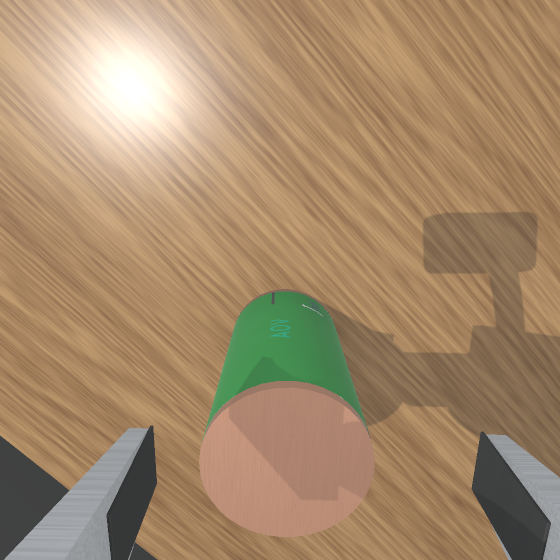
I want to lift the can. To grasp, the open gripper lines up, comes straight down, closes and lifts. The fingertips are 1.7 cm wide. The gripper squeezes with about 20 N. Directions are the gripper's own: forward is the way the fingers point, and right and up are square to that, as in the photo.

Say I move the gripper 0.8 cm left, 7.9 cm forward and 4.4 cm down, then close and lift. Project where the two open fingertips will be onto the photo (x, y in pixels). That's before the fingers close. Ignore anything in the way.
(192, 422) and (370, 426)

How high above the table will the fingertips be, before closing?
8.9 cm

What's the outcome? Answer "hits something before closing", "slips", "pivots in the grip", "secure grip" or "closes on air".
secure grip

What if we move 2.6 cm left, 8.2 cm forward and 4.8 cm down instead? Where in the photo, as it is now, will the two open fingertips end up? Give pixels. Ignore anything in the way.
(153, 426) and (327, 429)

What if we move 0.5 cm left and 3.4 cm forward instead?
(169, 386) and (416, 390)
